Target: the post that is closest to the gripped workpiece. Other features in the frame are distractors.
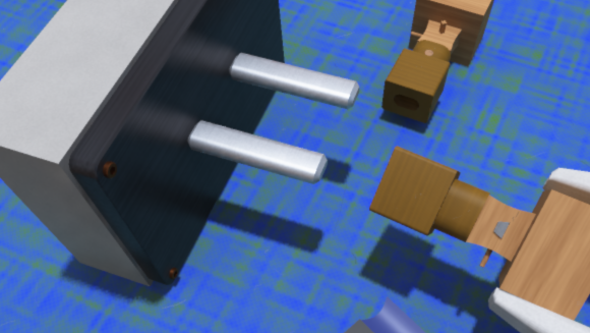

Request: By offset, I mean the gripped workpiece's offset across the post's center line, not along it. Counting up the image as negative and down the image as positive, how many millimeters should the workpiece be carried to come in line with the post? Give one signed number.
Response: +3.2 mm
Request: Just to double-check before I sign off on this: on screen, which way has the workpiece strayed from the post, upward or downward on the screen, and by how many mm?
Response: Upward, 3.2 mm
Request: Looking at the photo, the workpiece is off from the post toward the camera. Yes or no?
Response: No
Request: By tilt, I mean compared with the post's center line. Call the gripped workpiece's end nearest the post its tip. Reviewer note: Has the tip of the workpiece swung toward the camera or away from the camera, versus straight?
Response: The tip has swung 6° away from the camera.
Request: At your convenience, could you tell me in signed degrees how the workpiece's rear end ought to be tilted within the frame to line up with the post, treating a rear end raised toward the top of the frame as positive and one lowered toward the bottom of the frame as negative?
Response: +7°
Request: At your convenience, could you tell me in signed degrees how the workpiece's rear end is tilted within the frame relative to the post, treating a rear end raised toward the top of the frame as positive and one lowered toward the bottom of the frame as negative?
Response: -7°
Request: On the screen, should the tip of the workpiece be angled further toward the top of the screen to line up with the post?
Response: No
